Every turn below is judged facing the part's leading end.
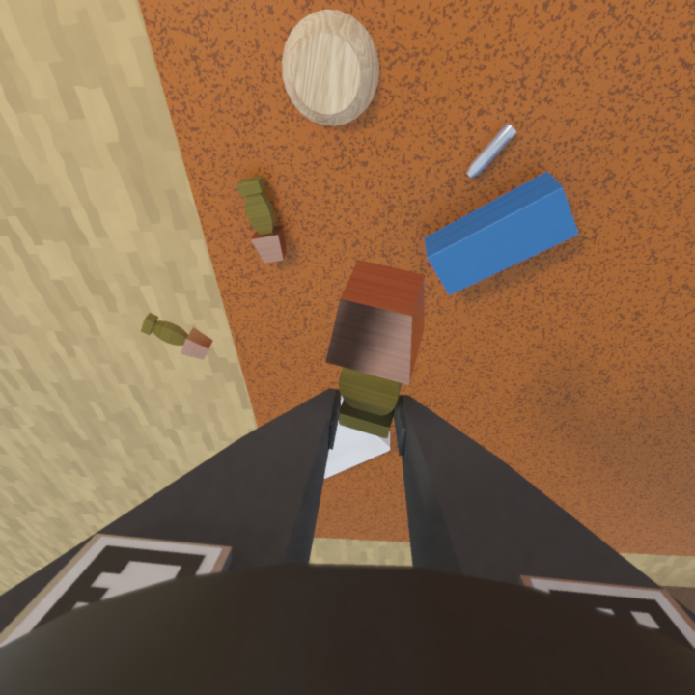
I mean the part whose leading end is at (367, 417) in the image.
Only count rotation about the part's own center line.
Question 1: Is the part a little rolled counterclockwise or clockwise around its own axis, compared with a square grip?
Counterclockwise
